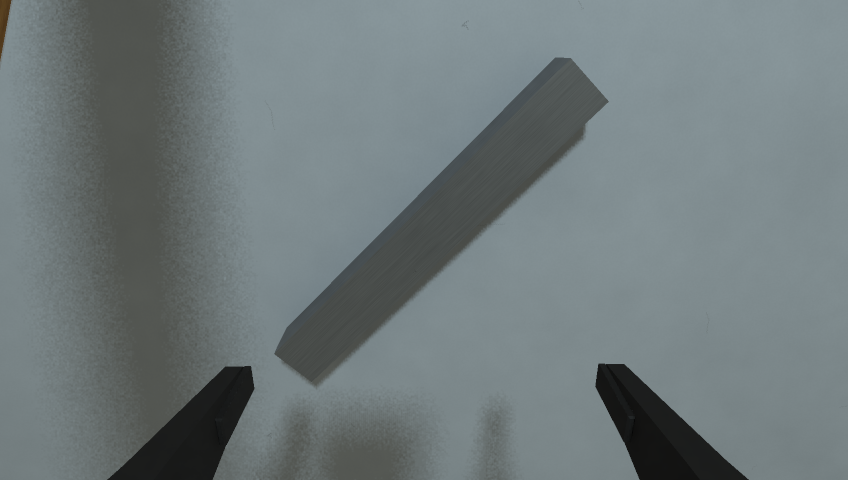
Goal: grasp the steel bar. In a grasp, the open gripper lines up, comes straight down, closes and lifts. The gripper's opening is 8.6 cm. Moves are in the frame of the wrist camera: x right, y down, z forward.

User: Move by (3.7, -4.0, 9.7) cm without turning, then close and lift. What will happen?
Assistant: A finger hits the steel bar on the way in.
